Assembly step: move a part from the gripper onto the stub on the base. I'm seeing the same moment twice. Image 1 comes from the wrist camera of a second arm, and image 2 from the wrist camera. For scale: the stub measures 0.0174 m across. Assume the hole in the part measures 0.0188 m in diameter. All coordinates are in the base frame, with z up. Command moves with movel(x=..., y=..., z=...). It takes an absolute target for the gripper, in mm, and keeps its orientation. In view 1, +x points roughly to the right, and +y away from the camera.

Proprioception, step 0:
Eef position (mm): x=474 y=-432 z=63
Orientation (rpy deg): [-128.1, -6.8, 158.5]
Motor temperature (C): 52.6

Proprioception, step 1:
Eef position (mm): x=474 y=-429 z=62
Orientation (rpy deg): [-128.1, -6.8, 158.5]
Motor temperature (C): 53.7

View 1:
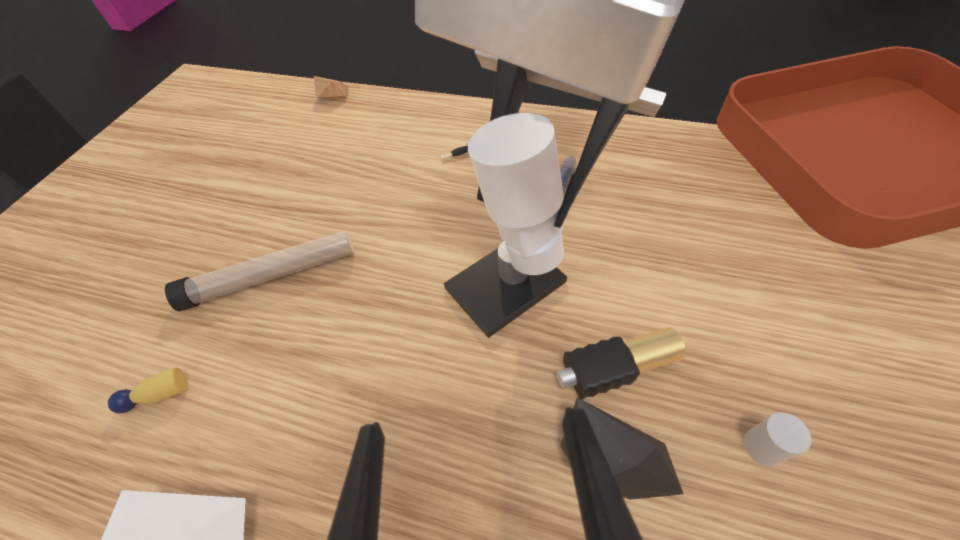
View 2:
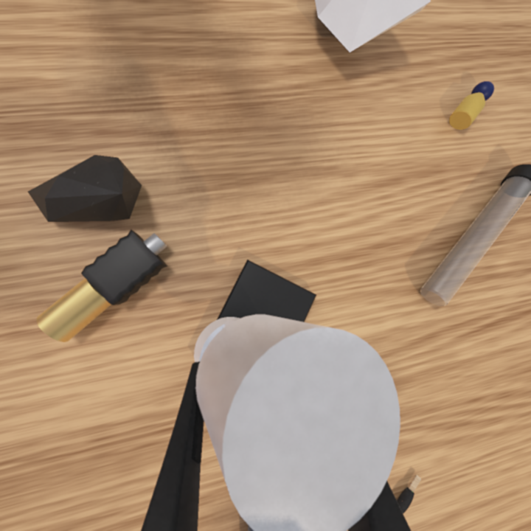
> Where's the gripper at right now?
x=474 y=-429 z=62

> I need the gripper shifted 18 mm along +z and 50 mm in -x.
movel(x=424, y=-429, z=80)

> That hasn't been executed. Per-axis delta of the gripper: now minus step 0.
x=0 y=3 z=-1
